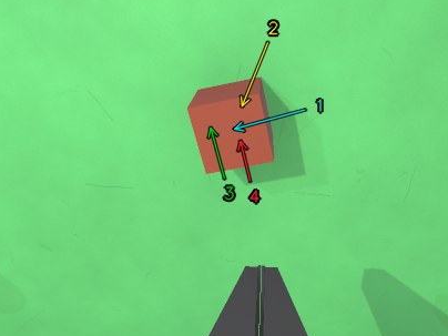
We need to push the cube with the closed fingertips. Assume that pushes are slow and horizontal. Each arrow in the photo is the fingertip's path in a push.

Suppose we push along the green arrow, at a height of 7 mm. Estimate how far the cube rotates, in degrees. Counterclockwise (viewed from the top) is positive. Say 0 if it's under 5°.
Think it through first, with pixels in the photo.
The push goes from (224, 178) to (210, 127).
In the photo, it goes mostly up.
The center of mass is at (234, 124). Projected to the push's height, it's at (235, 117).
The push's line passes left of the center of mass.
Pushing up, left of the center of mass, turns it clockwise.
Answer: -29
